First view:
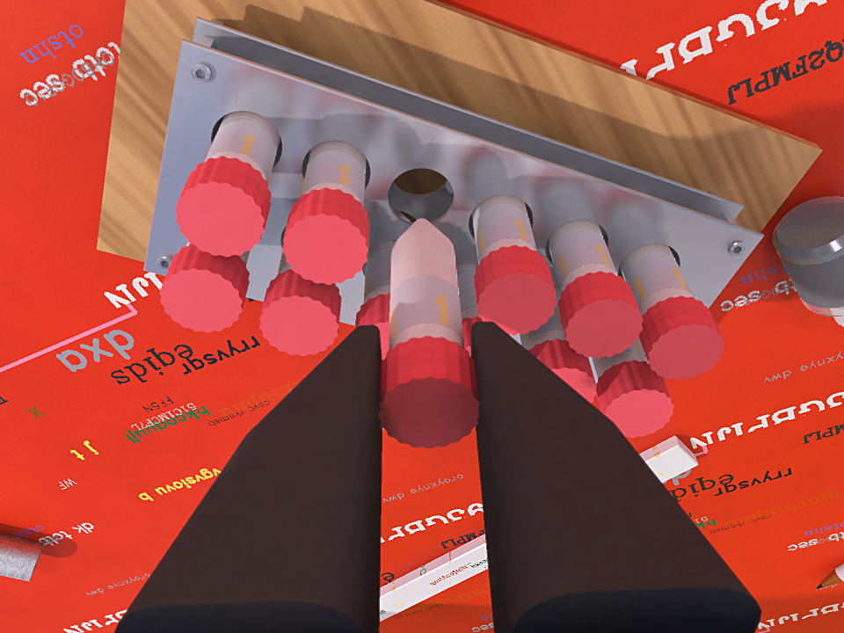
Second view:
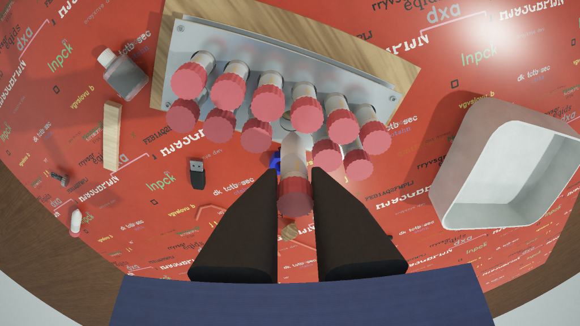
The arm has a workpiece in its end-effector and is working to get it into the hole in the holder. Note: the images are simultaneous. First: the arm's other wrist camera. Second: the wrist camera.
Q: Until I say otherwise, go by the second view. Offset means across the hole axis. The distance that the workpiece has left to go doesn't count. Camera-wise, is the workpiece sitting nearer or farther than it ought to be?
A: farther
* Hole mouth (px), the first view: (420, 198)
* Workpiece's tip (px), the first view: (421, 224)
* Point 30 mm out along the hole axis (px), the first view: (423, 265)
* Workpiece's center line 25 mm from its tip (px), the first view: (424, 286)
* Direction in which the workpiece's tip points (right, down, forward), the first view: [-0.02, -0.63, 0.78]
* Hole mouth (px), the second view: (291, 121)
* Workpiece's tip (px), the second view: (292, 133)
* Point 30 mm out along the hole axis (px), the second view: (292, 146)
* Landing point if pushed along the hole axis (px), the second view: (292, 122)
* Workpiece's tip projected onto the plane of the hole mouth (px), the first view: (420, 194)
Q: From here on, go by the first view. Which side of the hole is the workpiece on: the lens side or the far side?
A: the lens side
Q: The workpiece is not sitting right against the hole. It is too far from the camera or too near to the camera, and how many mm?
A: Too near to the camera, by 1.0 mm.
